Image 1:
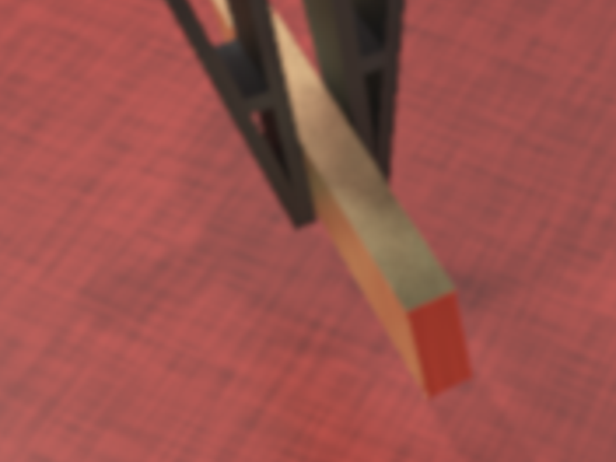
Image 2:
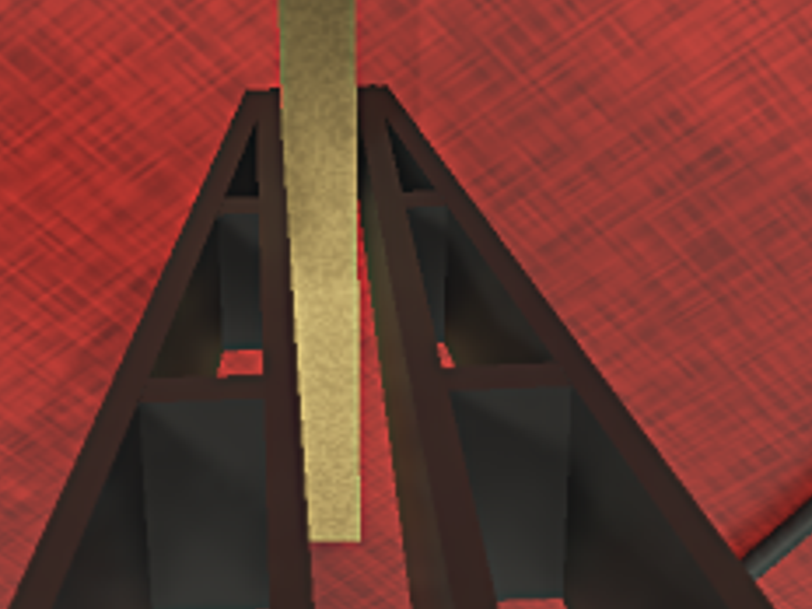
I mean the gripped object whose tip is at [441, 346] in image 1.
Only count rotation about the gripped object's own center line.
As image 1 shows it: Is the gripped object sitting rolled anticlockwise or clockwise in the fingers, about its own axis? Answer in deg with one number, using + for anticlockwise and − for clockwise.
3

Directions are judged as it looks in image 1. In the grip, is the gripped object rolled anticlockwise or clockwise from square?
anticlockwise
